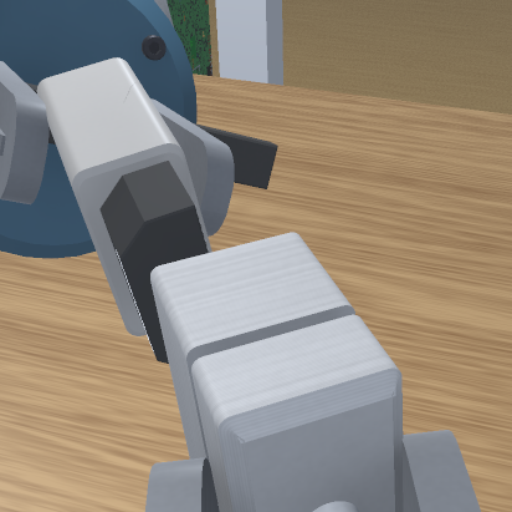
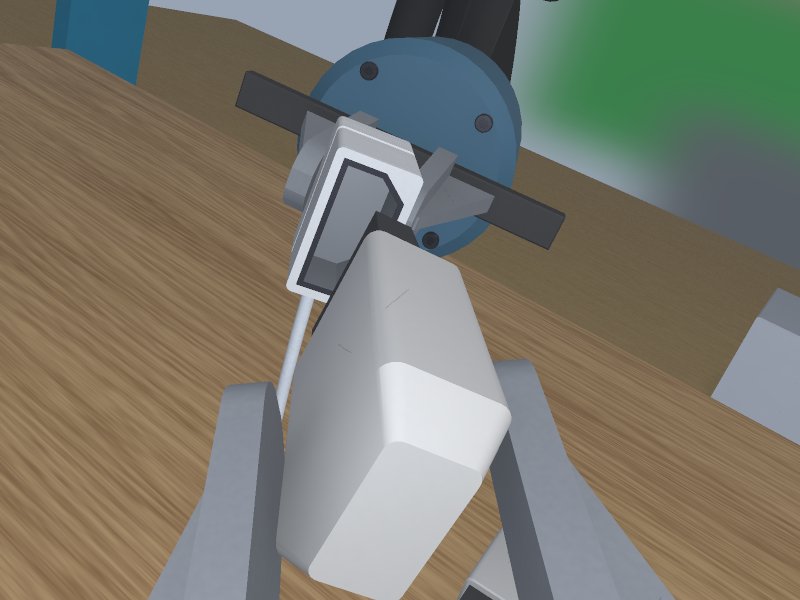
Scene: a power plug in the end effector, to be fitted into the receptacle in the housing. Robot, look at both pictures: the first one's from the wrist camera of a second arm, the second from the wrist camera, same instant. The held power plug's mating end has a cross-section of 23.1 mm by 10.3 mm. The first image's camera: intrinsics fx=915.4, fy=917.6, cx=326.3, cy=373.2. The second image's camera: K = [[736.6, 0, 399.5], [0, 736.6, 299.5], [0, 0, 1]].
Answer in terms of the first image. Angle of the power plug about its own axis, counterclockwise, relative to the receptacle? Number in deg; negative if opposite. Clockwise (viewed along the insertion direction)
-5.6
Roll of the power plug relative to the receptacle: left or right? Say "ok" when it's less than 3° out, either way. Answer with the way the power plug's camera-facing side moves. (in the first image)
Left
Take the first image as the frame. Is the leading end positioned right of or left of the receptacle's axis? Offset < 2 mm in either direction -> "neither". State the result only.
Left
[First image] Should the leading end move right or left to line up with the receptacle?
Right
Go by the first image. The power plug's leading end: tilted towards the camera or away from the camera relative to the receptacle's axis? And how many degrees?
0.0°
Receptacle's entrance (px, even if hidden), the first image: (243, 360)
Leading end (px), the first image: (179, 298)
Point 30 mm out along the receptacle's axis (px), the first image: (178, 236)
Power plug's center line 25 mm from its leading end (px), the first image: (137, 210)
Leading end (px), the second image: (371, 284)
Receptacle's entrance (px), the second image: (353, 235)
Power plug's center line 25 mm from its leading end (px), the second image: (378, 364)
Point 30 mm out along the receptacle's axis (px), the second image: (355, 310)
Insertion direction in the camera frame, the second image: [-0.07, -0.44, 0.90]
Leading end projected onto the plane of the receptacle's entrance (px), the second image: (368, 245)
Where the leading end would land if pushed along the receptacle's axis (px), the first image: (215, 375)
